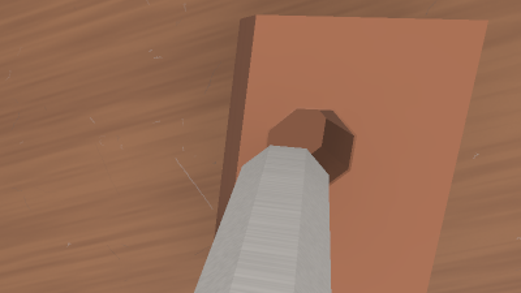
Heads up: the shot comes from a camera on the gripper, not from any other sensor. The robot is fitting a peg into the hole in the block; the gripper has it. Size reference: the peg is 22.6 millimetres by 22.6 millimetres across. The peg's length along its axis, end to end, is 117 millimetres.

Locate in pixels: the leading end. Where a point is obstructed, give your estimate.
(282, 185)
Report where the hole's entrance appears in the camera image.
(308, 150)
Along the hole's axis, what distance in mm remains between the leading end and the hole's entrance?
Can't tell exactly when looking along the axis: roughly 0 to 17 mm. A side view would settle it.
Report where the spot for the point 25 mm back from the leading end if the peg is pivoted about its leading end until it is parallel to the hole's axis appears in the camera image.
(295, 206)
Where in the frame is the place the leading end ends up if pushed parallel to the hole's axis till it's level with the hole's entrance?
(278, 179)
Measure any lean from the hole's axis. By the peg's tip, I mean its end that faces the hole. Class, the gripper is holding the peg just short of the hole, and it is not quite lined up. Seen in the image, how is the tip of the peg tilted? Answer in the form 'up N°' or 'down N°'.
up 5°
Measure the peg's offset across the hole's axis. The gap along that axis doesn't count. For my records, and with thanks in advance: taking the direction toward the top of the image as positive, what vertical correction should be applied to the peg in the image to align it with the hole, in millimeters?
+8.8 mm
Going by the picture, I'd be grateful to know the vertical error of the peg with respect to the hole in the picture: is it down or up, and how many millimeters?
Down, 8.8 mm
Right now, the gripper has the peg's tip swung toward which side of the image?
Right
